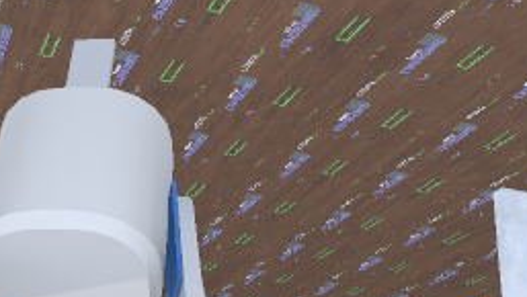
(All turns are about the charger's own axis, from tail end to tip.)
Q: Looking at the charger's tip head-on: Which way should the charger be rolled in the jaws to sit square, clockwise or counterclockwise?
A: counterclockwise
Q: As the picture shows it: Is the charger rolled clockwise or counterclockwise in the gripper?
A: counterclockwise
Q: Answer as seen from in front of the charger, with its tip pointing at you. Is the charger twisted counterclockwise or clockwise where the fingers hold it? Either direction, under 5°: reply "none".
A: clockwise
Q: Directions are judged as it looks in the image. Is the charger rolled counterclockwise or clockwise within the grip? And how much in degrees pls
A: 9° counterclockwise
